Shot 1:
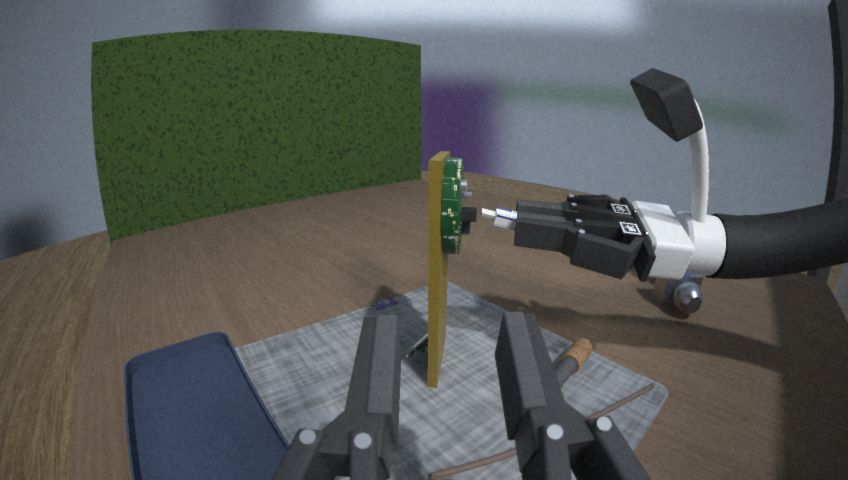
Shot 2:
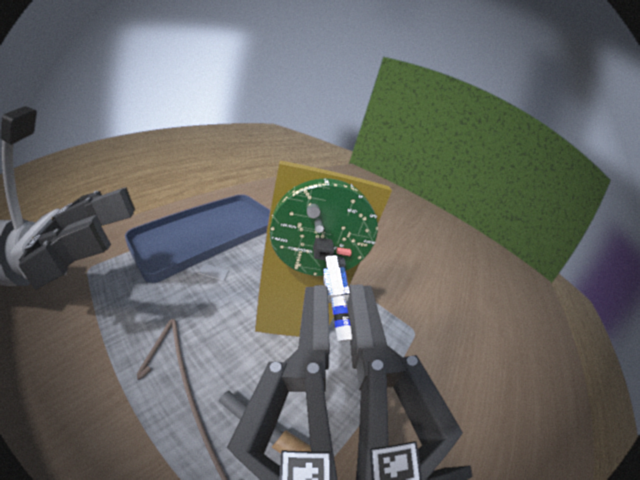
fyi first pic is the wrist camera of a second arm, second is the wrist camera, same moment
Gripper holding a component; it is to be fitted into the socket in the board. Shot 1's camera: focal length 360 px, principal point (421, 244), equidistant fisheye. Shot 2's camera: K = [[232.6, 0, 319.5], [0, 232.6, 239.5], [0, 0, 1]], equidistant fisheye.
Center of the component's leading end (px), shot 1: (481, 212)
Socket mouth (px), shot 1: (476, 214)
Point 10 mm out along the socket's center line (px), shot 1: (489, 215)
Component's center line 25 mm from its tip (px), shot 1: (511, 219)
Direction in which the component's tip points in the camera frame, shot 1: [-0.97, -0.22, -0.02]
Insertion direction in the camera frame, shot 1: [-0.99, -0.05, 0.14]
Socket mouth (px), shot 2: (324, 254)
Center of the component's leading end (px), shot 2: (331, 258)
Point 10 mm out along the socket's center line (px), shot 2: (325, 265)
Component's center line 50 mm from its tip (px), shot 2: (344, 334)
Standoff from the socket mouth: 4 mm
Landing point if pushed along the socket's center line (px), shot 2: (330, 254)
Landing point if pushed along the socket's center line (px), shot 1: (476, 212)
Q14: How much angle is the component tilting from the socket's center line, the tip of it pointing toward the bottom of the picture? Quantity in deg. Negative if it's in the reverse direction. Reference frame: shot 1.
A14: -11.0
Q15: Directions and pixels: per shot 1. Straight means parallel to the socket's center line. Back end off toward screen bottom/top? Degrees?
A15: Toward screen bottom, 11.0°
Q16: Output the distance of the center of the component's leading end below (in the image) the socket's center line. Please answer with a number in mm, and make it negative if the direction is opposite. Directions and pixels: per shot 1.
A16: -2
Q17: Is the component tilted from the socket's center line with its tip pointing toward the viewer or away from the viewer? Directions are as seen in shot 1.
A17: Toward
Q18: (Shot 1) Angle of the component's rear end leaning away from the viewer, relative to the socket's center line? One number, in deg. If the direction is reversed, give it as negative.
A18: 8.7
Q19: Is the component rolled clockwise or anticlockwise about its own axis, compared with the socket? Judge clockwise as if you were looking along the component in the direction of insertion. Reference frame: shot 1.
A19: Anticlockwise
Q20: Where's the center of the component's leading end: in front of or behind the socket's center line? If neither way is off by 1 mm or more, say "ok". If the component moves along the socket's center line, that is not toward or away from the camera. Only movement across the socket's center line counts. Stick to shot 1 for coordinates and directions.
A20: Behind
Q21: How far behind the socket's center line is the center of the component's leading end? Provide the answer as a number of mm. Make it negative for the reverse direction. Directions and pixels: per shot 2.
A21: 1
